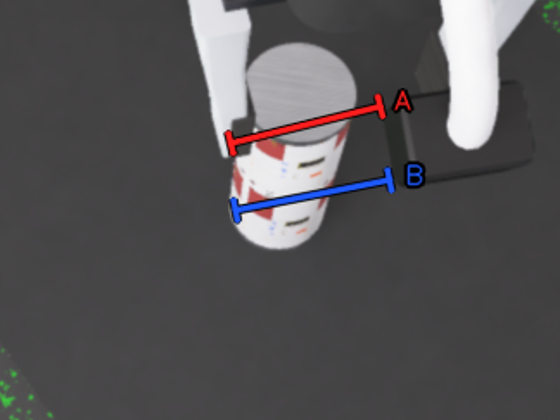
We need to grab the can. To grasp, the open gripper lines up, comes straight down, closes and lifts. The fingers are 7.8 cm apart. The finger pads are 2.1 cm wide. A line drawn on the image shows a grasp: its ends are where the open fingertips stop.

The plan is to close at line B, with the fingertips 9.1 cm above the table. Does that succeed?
No
